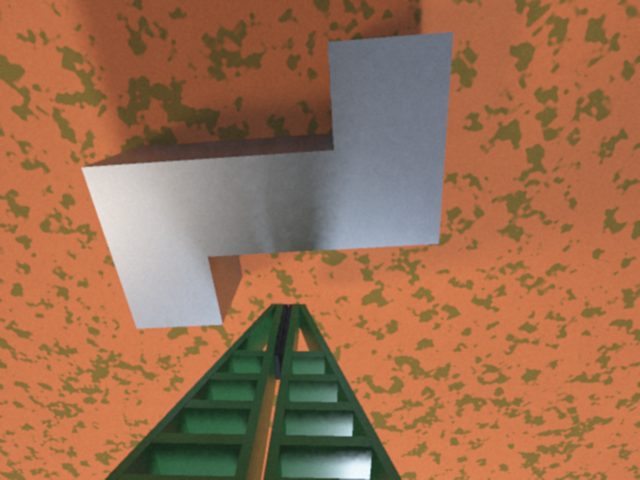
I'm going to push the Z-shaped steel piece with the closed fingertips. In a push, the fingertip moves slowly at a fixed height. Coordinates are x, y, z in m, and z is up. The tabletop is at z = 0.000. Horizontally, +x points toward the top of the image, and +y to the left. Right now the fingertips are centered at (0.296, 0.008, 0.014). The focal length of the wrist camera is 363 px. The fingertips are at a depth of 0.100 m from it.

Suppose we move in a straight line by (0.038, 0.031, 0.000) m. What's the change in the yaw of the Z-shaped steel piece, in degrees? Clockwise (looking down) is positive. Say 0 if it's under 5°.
40
